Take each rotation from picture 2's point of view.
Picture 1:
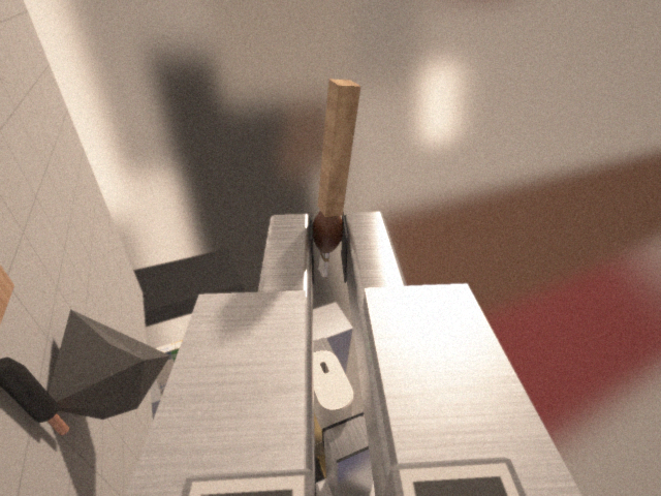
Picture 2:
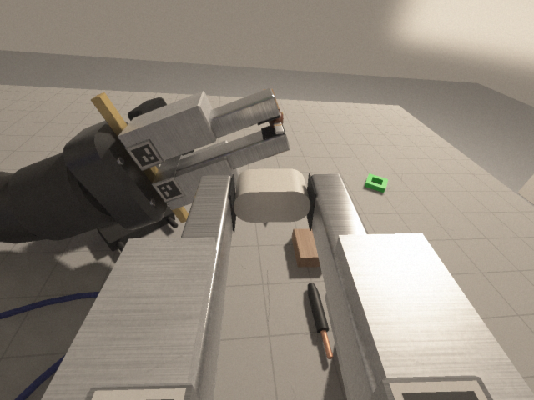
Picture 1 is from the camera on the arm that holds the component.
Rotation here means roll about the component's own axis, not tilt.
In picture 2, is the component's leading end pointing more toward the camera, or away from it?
toward
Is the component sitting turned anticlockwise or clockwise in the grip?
clockwise
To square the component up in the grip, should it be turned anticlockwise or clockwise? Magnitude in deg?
anticlockwise, 17°
